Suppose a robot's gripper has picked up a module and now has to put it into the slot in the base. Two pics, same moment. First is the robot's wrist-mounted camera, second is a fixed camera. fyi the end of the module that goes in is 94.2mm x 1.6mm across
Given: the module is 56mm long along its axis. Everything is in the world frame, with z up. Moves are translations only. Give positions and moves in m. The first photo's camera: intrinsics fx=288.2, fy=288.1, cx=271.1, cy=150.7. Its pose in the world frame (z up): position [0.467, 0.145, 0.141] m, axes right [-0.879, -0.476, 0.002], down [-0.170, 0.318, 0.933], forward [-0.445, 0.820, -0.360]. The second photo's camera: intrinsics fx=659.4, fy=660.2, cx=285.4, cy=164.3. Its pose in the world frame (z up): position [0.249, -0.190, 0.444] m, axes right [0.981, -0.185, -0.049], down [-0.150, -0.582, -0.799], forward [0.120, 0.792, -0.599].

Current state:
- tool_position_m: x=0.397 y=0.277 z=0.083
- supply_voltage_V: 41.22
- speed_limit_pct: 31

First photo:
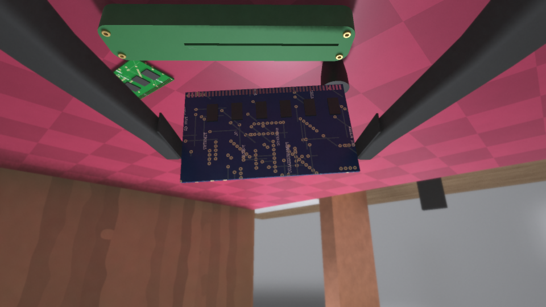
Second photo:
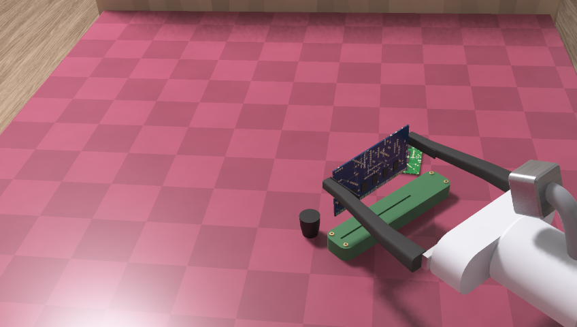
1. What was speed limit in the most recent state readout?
31%
